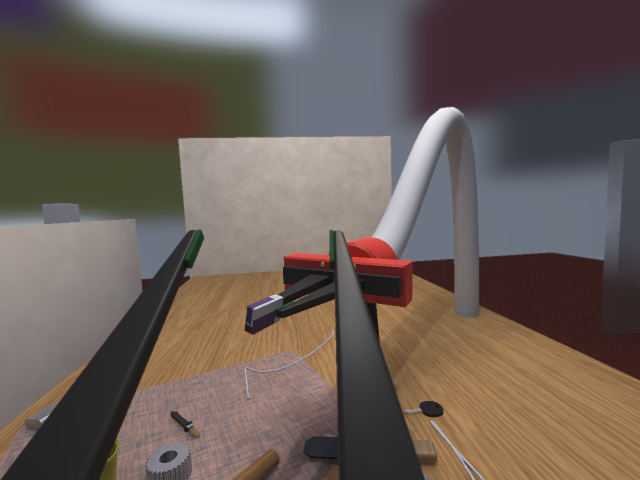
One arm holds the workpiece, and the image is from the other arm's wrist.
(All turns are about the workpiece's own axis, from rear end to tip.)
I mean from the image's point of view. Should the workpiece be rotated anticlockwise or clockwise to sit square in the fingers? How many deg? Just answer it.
11 deg anticlockwise
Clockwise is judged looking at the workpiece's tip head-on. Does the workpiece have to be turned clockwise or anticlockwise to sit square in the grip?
anticlockwise
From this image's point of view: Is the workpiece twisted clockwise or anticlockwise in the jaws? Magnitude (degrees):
11 deg clockwise
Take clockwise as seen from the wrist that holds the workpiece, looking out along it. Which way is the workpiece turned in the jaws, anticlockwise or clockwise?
anticlockwise
